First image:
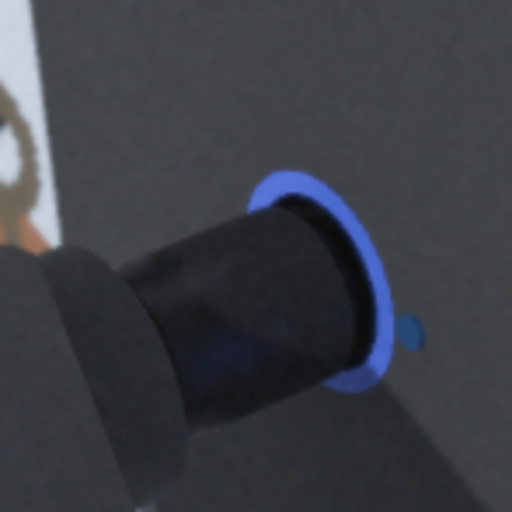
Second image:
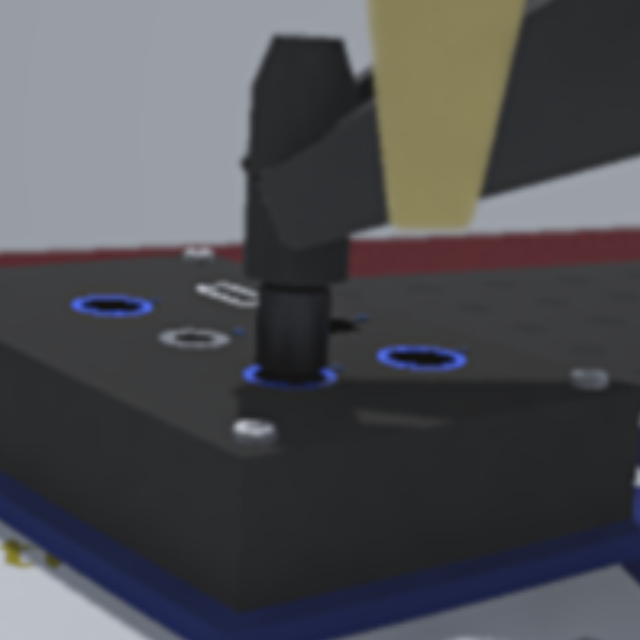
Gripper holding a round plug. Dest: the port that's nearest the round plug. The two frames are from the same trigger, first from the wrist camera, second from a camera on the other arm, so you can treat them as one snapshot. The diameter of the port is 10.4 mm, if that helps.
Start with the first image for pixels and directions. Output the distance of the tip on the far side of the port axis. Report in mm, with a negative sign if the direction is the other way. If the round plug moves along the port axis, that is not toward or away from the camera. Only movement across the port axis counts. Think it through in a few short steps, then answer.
The first image: tip at (316, 284), port at (317, 282)
The second image: tip at (290, 374), port at (290, 376)
Let g be the gap along the axis, d the offset away from the first image's camera, and s the offset downward in the first image
s ≈ 0.1 mm
In the first image it looks 0.1 mm out along the axis: 0.85 g + 0.52 d = 0.1
In the second image it looks 0.2 mm out along the axis: 0.97 g - 0.23 d - 0.09 s = 0.2
Solving: g = 0.2 mm, d = -0.1 mm
Final answer: -0.1
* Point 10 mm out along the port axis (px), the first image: (168, 345)
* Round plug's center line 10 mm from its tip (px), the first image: (167, 347)
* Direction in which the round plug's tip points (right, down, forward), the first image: [0.88, -0.36, 0.32]
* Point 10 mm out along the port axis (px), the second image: (293, 305)
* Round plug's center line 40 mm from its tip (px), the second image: (305, 85)
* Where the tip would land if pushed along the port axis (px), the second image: (290, 376)
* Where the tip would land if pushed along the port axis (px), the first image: (318, 283)
